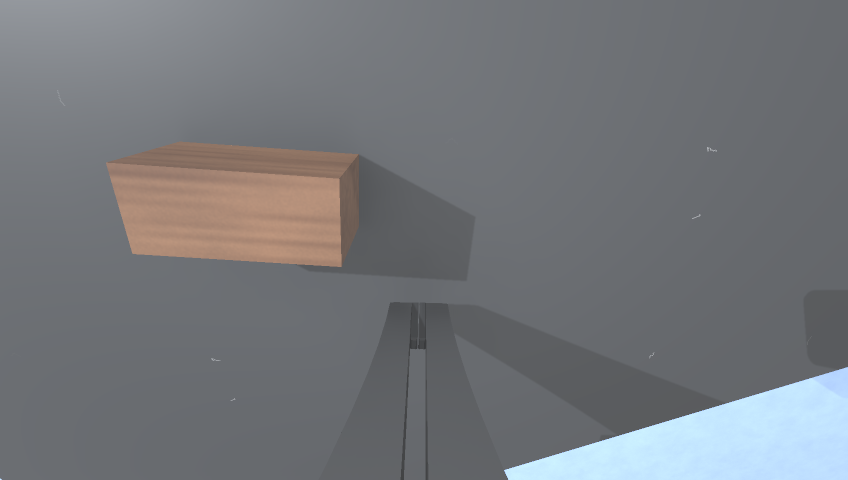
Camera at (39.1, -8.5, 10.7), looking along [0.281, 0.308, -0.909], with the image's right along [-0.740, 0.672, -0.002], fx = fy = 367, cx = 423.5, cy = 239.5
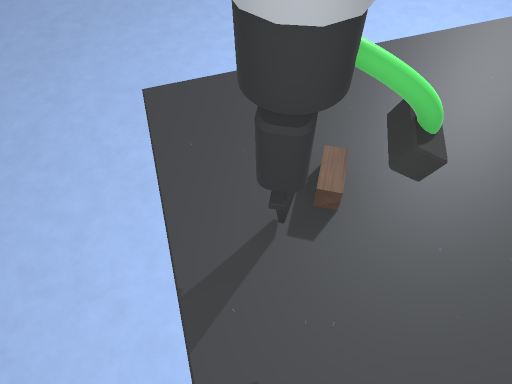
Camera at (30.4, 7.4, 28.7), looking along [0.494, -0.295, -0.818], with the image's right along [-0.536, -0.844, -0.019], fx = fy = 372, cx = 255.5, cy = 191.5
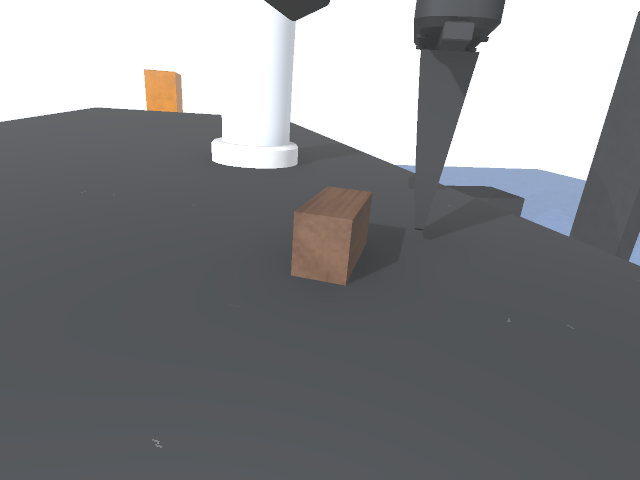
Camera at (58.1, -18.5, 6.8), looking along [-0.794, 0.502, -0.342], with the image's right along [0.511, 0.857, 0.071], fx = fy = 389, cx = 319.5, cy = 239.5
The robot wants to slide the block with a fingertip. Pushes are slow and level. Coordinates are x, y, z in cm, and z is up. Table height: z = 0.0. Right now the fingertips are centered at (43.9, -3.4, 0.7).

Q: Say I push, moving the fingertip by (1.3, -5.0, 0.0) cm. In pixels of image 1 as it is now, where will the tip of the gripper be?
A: (269, 226)

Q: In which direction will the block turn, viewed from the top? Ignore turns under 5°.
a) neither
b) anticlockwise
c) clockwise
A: a
